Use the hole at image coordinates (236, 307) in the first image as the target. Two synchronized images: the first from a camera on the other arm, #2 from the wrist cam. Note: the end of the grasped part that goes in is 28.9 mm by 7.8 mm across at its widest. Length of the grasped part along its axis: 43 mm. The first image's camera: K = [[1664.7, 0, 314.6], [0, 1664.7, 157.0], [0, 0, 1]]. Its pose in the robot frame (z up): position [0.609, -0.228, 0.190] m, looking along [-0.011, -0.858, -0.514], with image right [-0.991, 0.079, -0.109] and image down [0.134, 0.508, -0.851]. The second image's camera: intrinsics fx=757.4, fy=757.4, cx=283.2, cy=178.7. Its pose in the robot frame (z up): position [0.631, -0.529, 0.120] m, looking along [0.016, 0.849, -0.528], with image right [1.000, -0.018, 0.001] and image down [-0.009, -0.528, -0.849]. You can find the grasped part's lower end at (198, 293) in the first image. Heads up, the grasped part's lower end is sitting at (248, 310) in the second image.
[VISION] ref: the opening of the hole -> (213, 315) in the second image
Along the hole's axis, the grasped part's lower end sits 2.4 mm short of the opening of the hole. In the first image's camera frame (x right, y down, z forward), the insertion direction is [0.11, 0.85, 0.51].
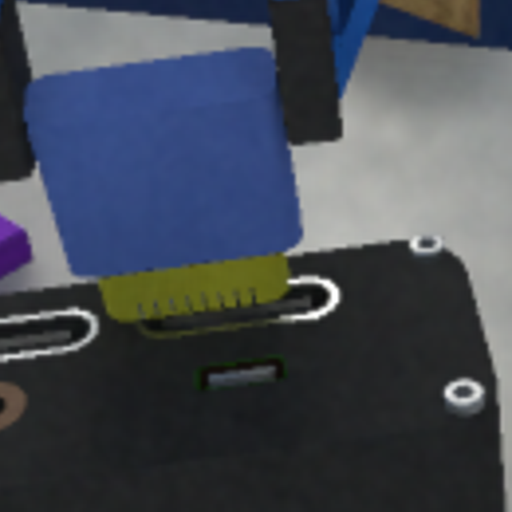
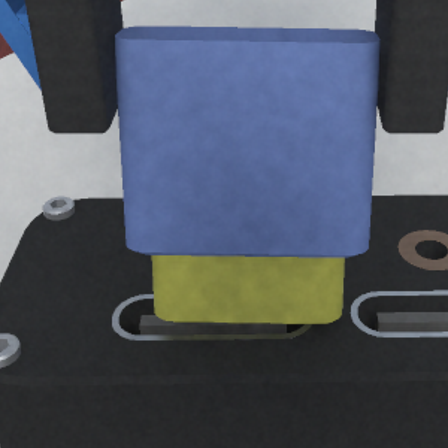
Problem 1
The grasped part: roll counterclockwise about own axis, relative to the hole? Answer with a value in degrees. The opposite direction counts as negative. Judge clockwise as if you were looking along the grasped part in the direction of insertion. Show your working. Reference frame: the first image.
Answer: Across its leading end, its midline runs from (107, 306) to (289, 281)
Matched to the hole, that would run from (107, 307) to (289, 280)
So it's rolled about 1° clockwise
Answer: -1
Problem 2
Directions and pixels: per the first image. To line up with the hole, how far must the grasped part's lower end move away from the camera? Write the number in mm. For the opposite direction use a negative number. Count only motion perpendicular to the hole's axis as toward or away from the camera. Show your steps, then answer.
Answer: The first image: leading end at (198, 293), hole at (236, 307)
The second image: leading end at (248, 310), hole at (213, 315)
Let g be the gap along the axis, d the offset away from the first image's camera, and s the offset to the right in the first image
s ≈ -5.5 mm
In the first image it looks 3.1 mm out along the axis: 0.81 g + 0.58 d + 0.01 s = 3.1
In the second image it looks 0.3 mm out along the axis: 0.74 g - 0.67 d + 0.02 s = 0.3
Solving: g = 2.4 mm, d = 2.1 mm
Answer: -2.1
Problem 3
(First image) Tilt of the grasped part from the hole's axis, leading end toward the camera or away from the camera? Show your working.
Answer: Leading end at (198, 293)
30 mm back along its center line: (165, 152)
If it were straight, that would be at (168, 127)
The difference has a component of 20.4 px toward the camera
At about 3.41 px/mm, that's 20.4 / 3.41 = 6.0 mm
Its back end leans asin(6.0 / 30) = 12° that way, so its leading end points away from the camera
Answer: away
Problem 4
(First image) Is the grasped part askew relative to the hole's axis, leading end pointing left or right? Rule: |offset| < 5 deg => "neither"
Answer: neither
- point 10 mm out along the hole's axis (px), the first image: (227, 254)
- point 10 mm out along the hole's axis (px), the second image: (210, 265)
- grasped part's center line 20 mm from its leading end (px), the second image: (248, 189)
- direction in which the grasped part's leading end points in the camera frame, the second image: [-0.02, 0.94, 0.35]
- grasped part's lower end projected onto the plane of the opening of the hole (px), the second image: (248, 322)
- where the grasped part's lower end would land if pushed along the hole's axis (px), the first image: (200, 306)
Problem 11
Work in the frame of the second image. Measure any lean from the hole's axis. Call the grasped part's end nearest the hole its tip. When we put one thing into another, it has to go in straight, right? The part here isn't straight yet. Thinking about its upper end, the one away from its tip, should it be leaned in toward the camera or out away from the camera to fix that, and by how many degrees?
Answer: In toward the camera, 12 degrees.
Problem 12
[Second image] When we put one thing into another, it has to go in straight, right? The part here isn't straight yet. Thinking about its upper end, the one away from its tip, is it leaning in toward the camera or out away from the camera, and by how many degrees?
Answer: Out away from the camera, 12 degrees.
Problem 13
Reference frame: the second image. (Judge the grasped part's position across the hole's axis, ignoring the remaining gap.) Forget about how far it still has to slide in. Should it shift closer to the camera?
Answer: No
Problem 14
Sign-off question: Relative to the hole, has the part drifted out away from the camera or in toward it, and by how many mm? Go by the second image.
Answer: In toward the camera, 2.0 mm
